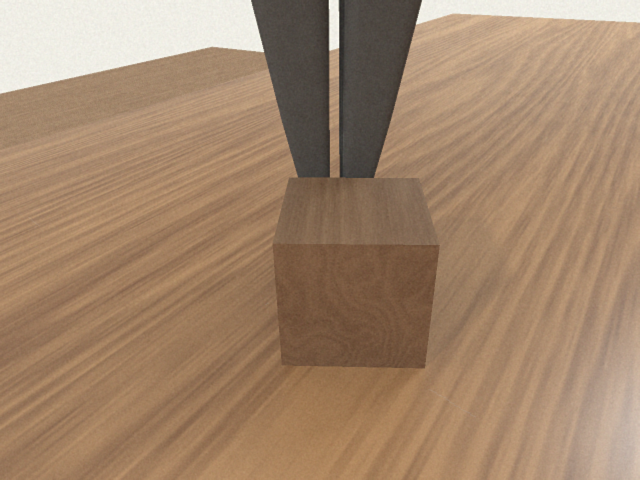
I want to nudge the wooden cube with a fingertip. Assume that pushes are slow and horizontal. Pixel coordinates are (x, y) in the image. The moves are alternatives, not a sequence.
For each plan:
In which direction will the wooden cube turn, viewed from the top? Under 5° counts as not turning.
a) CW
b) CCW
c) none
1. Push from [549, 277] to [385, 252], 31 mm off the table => c
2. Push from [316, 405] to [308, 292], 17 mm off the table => a
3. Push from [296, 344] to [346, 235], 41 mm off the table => c
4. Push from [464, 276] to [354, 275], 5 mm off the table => b
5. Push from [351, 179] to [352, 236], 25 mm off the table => c
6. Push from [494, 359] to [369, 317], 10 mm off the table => a
